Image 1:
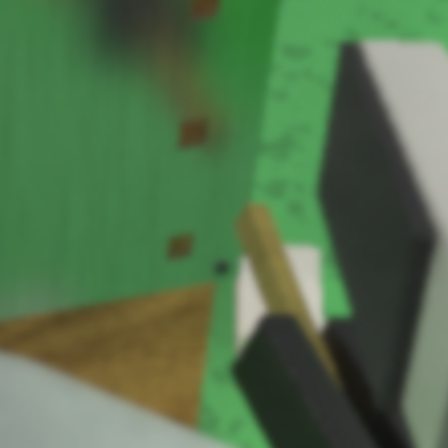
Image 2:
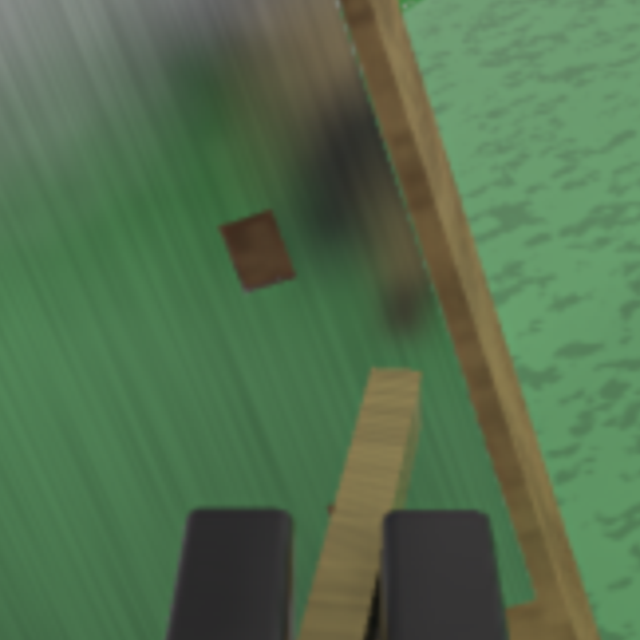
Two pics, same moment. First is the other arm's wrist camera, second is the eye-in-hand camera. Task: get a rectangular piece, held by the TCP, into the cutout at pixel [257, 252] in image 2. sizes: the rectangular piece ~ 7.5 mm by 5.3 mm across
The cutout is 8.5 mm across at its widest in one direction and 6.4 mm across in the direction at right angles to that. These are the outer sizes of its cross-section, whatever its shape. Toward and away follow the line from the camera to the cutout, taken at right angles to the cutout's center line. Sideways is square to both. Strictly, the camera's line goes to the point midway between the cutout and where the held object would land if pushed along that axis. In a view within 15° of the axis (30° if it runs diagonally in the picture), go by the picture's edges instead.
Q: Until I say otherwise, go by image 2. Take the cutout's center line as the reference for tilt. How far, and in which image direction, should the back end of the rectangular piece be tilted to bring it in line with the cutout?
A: 4° to the right

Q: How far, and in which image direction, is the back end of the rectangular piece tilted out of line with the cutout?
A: 4° to the left

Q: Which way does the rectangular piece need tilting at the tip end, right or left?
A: Left

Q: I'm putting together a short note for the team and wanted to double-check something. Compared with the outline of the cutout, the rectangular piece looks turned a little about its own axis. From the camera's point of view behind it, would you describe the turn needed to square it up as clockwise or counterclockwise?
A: Counterclockwise

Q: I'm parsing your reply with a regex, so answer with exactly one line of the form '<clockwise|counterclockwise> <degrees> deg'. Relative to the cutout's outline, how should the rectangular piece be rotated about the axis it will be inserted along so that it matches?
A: counterclockwise 19 deg

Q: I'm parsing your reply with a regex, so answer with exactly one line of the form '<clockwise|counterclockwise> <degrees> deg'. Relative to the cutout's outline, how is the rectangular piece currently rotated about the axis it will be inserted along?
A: clockwise 19 deg

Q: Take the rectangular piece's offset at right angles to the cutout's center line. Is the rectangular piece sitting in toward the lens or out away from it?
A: out

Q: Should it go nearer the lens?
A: Yes

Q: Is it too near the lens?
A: No

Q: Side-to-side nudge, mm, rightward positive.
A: -18 mm

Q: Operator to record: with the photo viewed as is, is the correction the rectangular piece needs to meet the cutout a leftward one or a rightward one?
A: Leftward

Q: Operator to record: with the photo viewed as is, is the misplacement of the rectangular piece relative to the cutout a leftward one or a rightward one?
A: Rightward

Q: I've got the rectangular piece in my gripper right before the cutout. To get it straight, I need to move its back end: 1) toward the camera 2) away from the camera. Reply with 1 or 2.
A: 1

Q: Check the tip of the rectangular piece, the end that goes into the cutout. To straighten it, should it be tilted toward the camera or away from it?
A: Away from it

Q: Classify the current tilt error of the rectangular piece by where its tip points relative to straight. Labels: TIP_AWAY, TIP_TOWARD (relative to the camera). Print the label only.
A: TIP_TOWARD
